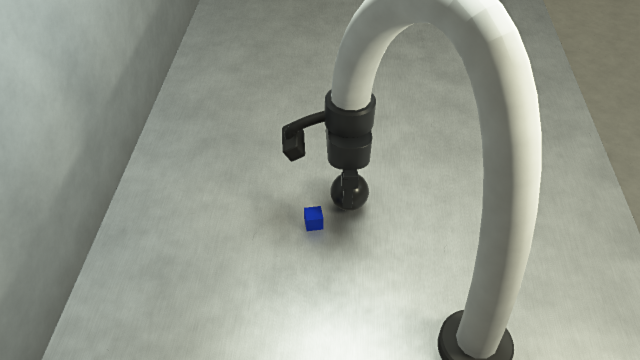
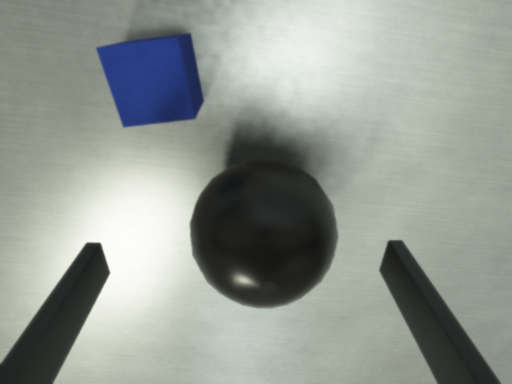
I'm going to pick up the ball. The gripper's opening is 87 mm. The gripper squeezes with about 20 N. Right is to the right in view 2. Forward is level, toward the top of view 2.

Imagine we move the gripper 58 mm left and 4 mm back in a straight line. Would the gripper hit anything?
Yes
